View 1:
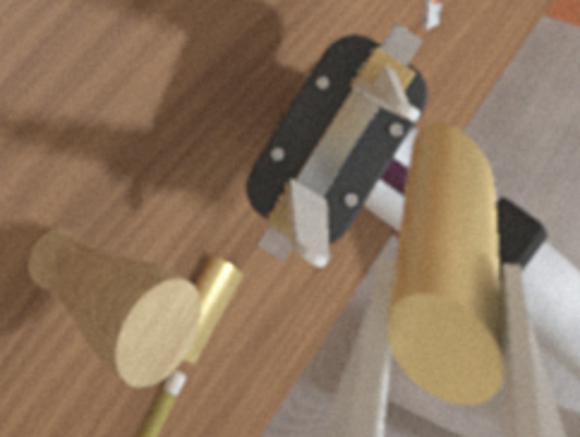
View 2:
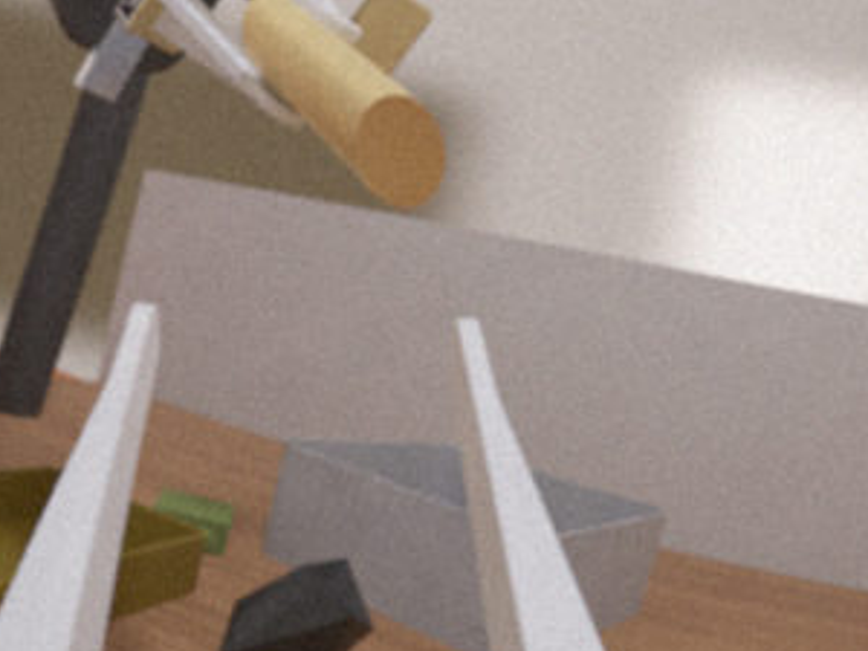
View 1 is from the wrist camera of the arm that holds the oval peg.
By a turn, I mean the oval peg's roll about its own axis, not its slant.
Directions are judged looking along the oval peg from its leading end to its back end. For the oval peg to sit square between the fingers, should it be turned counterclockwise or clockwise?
counterclockwise
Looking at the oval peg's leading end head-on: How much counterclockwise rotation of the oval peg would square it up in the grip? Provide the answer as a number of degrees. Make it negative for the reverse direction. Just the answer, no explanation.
26
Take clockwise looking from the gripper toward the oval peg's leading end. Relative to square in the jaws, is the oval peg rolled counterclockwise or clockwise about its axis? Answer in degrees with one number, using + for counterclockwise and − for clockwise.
26
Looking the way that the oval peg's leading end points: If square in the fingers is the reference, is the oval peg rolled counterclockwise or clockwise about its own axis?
counterclockwise
